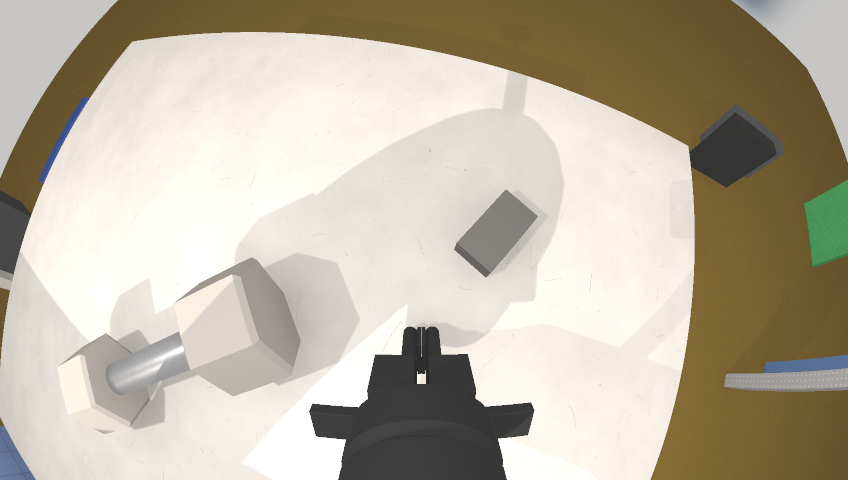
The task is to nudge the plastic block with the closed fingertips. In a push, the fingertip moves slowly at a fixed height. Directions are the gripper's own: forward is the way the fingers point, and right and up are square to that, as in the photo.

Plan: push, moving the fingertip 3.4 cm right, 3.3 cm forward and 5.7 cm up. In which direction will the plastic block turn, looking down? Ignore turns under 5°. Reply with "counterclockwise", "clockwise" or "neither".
clockwise
